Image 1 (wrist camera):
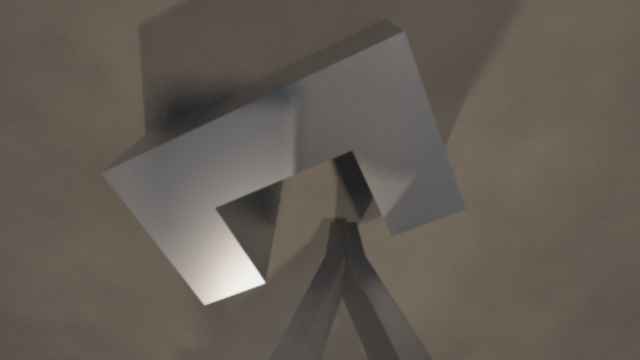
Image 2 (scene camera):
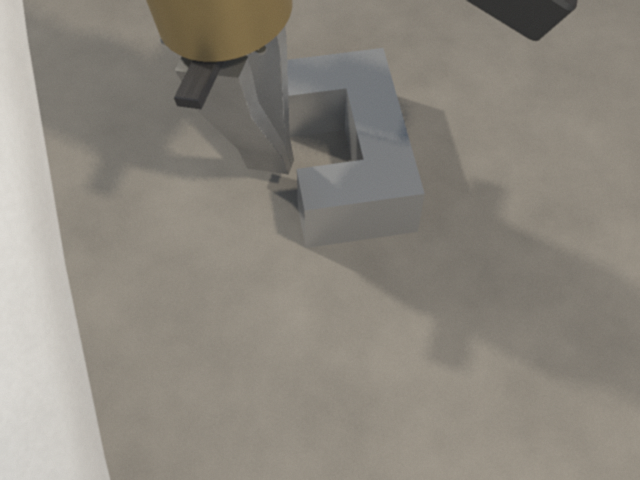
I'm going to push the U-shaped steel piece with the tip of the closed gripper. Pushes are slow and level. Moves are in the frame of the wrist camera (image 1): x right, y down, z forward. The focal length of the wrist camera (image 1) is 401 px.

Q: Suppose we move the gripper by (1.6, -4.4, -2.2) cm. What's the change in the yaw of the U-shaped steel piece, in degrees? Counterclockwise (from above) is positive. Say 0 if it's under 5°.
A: 31
